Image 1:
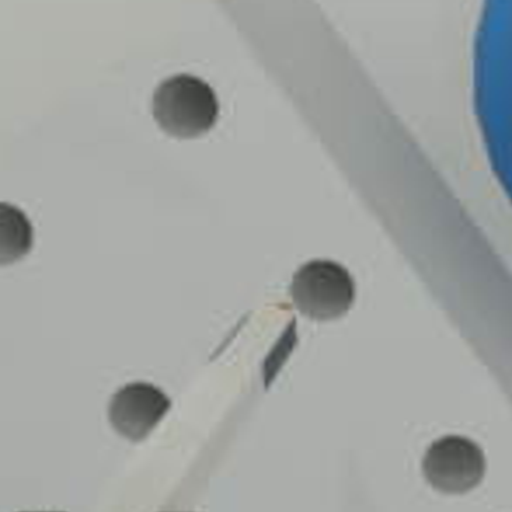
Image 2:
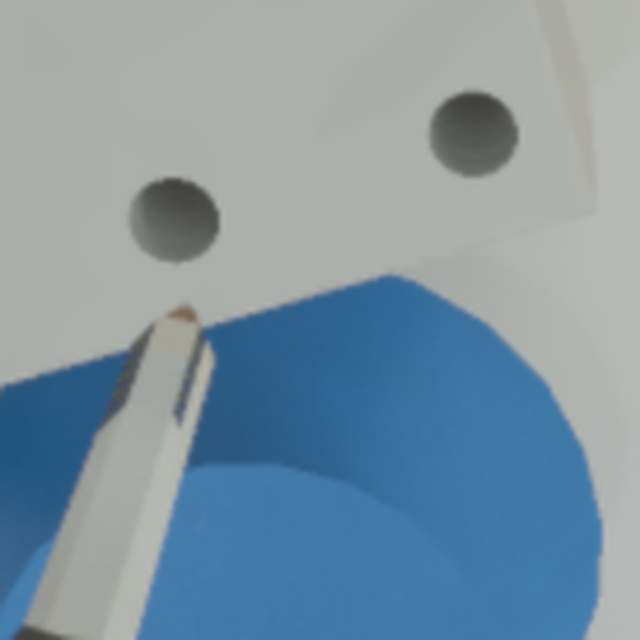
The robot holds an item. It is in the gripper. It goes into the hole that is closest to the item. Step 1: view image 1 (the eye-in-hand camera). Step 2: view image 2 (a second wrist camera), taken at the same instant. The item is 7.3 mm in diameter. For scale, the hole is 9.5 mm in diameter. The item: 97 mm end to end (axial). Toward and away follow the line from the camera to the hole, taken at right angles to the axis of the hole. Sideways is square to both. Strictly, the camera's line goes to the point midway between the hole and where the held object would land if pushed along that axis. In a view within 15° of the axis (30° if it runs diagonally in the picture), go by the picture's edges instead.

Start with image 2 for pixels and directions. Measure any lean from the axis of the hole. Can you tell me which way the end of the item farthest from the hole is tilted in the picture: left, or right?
Right

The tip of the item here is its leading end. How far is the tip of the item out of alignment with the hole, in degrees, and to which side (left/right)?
2.5 degrees, left

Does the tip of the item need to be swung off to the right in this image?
Yes.

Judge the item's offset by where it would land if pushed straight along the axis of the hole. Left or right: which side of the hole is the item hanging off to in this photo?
right
